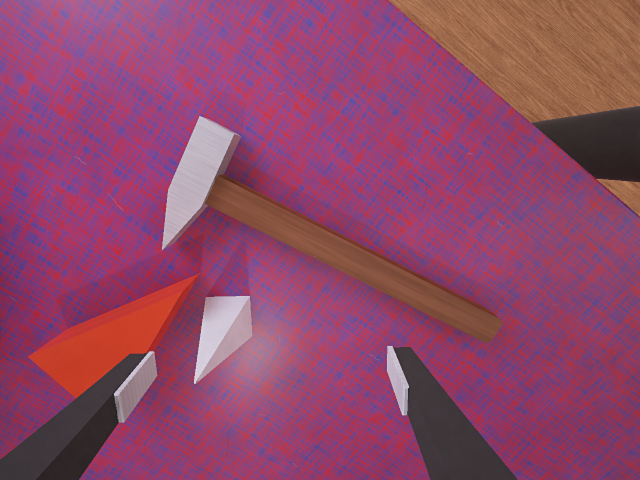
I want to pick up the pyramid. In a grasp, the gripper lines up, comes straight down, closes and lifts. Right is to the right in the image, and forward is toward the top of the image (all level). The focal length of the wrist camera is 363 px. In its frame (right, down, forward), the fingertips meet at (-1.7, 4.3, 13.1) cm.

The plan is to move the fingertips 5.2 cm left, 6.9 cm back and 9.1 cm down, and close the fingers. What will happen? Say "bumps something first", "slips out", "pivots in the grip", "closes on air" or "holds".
closes on air

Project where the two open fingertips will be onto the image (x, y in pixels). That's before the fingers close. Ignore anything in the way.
(145, 382) and (274, 378)
